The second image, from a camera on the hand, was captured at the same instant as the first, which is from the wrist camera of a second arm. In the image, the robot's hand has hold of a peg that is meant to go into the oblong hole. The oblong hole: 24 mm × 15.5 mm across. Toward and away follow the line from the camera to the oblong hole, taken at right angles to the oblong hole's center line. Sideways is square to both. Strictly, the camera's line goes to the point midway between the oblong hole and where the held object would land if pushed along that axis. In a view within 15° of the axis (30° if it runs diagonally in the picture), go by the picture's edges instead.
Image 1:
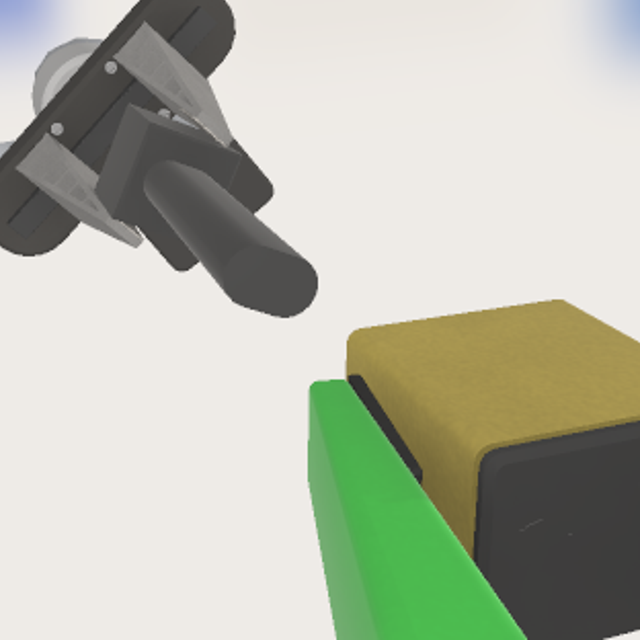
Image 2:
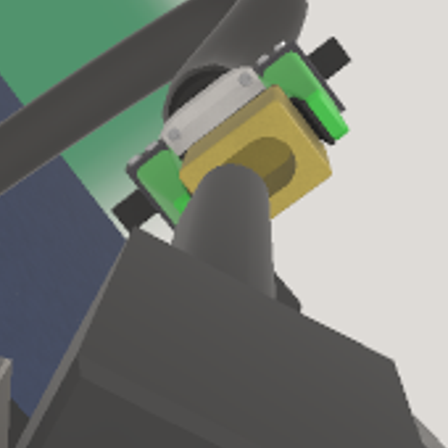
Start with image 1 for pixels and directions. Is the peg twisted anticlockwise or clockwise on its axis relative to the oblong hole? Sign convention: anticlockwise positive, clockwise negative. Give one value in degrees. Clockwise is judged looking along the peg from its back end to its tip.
24

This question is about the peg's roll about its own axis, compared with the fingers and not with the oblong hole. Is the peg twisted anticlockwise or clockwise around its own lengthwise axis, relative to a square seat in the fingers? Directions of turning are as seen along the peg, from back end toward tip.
clockwise

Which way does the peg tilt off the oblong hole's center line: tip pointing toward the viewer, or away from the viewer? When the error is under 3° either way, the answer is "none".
none

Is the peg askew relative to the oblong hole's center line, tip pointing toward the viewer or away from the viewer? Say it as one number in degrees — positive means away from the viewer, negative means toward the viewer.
-1

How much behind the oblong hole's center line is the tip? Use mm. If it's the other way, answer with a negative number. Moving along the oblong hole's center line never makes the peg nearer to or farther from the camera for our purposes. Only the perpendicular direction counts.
8

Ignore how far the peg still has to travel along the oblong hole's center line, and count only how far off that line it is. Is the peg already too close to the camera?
No

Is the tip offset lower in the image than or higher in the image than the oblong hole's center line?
lower

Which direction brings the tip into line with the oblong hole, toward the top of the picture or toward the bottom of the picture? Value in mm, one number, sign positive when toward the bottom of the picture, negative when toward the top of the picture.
-7
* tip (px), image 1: [271, 282]
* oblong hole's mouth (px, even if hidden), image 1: [455, 398]
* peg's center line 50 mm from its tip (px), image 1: [206, 216]
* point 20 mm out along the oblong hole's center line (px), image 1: [384, 337]
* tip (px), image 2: [221, 218]
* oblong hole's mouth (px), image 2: [255, 174]
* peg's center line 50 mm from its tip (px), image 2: [209, 310]
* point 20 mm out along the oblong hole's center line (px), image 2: [253, 193]
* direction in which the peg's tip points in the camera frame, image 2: [0.01, -0.18, 0.98]
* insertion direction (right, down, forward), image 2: [0.02, -0.20, 0.98]
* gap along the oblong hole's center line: 70 mm
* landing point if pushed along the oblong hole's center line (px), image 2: [234, 142]
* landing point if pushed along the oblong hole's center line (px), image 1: [456, 462]
